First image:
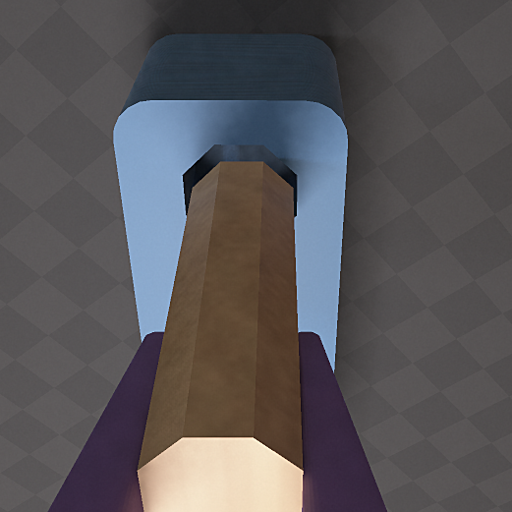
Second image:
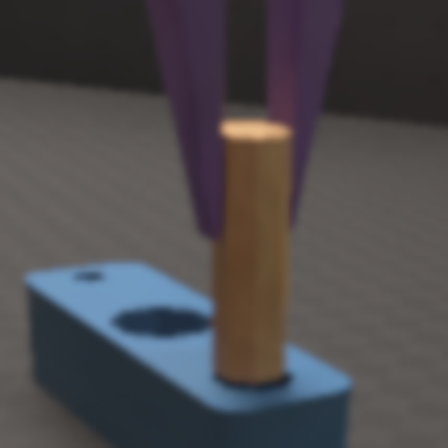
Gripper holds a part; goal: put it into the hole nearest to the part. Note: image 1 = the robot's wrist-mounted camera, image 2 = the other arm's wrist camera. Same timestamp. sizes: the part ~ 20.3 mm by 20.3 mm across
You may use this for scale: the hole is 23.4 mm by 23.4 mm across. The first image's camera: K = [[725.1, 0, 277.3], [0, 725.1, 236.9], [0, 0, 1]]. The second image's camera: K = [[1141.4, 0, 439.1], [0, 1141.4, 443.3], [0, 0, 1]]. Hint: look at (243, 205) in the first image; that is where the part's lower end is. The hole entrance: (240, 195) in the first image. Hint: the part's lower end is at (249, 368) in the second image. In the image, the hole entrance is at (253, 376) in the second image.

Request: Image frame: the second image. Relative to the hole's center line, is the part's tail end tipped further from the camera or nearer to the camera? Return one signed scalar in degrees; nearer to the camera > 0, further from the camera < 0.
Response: +0.4
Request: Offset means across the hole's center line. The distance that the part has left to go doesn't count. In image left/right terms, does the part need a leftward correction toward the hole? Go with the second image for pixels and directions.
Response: No
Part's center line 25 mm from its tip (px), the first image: (237, 279)
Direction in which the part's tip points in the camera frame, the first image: [0.00, -0.56, 0.83]
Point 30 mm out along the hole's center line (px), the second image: (254, 278)
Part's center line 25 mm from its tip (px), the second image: (250, 287)
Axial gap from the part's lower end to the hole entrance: 2 mm
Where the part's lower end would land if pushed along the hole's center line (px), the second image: (249, 376)
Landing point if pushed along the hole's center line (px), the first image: (243, 199)
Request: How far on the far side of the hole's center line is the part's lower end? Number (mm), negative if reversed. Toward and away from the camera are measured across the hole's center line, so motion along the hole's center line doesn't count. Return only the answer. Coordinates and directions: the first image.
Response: +1
